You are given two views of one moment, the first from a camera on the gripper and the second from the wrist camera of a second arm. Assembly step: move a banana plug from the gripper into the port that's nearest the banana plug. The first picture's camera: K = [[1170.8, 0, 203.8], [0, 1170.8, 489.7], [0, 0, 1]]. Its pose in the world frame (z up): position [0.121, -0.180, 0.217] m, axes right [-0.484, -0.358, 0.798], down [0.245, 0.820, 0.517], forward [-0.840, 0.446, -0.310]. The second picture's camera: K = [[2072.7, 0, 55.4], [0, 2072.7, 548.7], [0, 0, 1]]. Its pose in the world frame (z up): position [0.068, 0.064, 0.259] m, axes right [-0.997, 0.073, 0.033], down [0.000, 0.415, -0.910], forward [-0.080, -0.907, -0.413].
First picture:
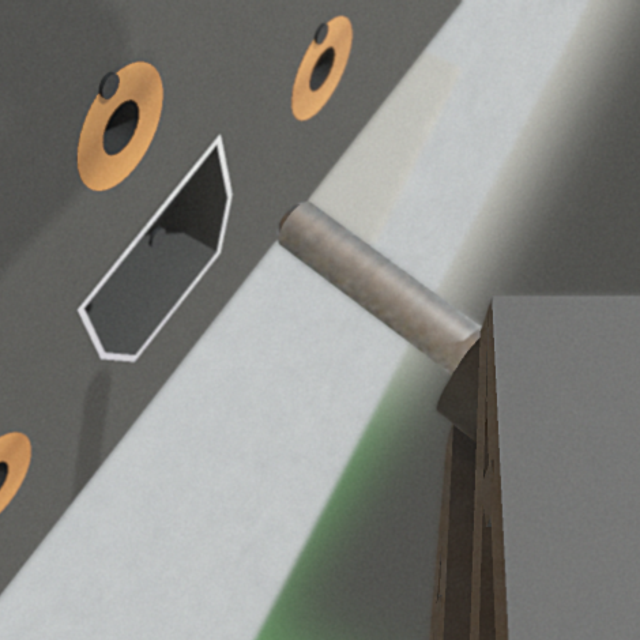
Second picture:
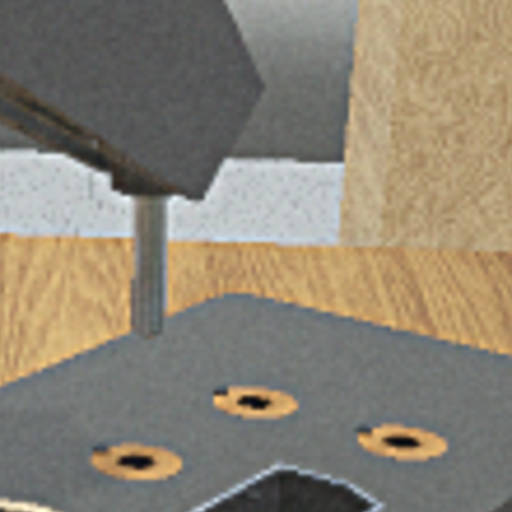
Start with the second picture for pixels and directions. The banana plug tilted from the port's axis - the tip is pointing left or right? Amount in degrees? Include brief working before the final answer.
Tip at (148, 331)
10 mm back along its center line: (149, 250)
If it were straight, that would be at (153, 246)
The difference has a component of 3.2 px left
At about 8.95 px/mm, that's 3.2 / 8.95 = 0.4 mm
Its rear end leans asin(0.4 / 10) = 2° that way, so its tip points right
=> right, 2 deg

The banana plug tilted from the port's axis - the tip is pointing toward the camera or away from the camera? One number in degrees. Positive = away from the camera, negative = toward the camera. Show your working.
If it were straight, the banana plug would be seen about 72° from end-on
It's seen about 65° from end-on
Its rear end leans 72 - 65 = 7° toward the camera, so its tip points away from the camera
=> 7

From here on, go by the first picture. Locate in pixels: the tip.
(289, 219)

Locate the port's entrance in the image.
(120, 127)

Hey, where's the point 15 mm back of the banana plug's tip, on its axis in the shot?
(445, 335)

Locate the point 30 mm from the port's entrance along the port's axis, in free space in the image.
(446, 304)

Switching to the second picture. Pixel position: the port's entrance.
(136, 462)

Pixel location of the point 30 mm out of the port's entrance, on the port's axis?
(149, 212)

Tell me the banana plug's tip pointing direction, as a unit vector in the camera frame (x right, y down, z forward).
[0.01, 0.85, 0.52]

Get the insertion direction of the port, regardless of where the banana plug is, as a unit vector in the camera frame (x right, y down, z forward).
[-0.03, 0.91, 0.41]

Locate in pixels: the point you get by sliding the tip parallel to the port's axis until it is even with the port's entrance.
(141, 462)

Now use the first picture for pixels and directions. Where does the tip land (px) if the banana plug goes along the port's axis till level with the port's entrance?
(123, 129)

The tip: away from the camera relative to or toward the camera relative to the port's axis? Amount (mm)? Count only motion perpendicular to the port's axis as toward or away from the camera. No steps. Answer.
away, 0.6 mm

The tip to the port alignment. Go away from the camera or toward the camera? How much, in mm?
toward, 0.6 mm
